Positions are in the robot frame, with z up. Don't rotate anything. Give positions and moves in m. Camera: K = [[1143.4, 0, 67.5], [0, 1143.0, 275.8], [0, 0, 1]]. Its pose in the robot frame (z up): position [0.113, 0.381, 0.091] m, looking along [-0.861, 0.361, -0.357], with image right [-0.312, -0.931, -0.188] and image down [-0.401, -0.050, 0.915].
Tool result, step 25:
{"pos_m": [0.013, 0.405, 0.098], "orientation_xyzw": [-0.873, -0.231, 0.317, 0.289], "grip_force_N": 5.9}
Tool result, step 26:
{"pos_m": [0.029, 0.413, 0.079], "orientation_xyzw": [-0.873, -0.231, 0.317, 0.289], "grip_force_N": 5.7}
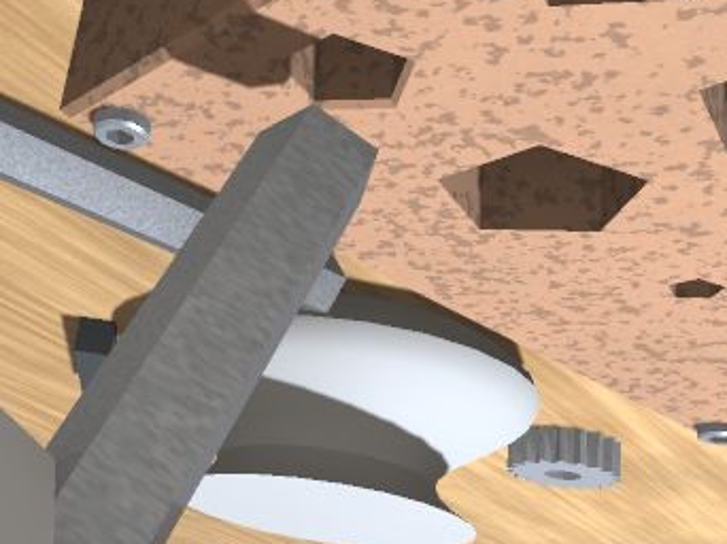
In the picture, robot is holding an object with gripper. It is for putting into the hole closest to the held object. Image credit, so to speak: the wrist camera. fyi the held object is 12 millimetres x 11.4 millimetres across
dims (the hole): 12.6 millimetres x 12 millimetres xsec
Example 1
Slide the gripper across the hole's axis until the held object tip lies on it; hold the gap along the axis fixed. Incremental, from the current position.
[-0.001, -0.001, 0.000]
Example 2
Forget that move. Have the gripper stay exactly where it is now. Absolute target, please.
[0.029, 0.413, 0.079]
